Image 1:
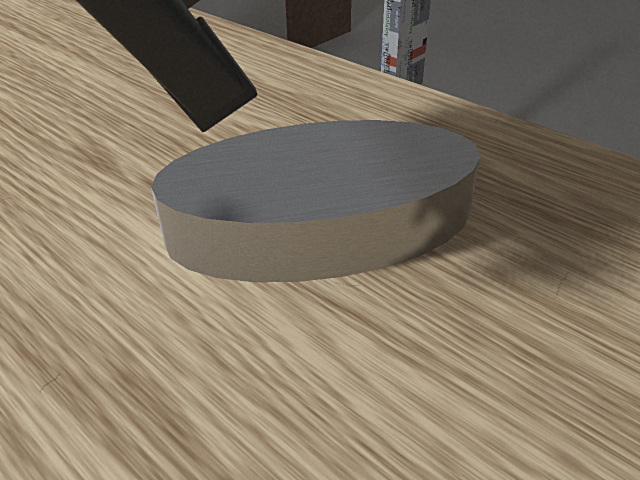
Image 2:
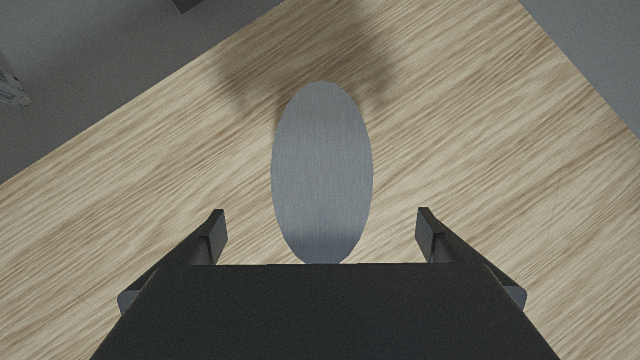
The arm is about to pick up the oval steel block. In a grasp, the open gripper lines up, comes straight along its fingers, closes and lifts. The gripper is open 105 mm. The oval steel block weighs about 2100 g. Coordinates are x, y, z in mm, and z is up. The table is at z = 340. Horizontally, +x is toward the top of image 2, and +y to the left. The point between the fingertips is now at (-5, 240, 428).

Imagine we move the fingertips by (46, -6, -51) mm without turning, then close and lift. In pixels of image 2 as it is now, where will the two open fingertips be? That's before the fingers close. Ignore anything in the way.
(258, 161) and (401, 159)

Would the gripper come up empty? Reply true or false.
true

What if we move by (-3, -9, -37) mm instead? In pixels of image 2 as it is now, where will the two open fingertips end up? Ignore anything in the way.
(256, 229) and (413, 227)

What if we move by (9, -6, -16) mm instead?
(245, 209) and (417, 207)
